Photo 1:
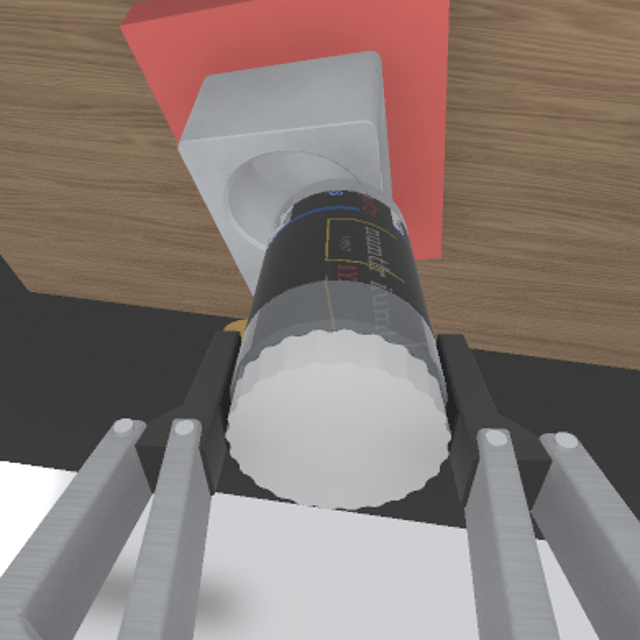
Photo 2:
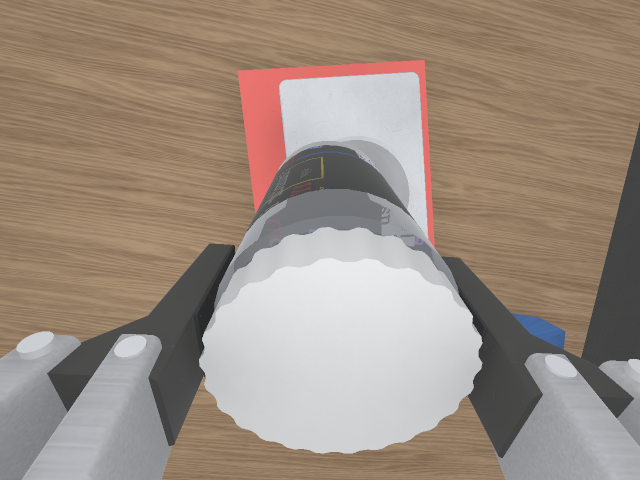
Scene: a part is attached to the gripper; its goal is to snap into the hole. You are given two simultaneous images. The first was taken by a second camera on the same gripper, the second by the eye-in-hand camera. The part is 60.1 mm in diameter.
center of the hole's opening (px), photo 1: (297, 212)
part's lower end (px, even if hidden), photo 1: (338, 242)
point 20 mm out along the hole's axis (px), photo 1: (291, 244)
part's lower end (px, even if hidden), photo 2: (327, 197)
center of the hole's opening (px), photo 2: (357, 195)
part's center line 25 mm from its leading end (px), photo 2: (328, 215)
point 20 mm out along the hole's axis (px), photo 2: (366, 193)
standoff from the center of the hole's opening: 20.1 mm
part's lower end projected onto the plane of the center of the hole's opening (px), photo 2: (323, 198)
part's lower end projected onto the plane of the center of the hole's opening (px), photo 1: (341, 209)
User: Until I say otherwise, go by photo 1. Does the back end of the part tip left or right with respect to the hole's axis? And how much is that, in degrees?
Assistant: 1° right
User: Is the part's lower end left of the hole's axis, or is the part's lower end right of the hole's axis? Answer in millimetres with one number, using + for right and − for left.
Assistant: 20.7
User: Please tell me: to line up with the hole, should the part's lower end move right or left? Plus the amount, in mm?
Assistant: 20.7 mm left
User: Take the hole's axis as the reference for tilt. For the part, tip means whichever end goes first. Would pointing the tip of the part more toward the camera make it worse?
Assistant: No
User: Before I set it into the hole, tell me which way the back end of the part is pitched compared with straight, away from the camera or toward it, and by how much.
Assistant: Toward the camera by 22°
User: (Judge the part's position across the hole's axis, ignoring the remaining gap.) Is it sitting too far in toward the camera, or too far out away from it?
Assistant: Too far in toward the camera
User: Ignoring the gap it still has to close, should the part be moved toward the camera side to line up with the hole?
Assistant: No
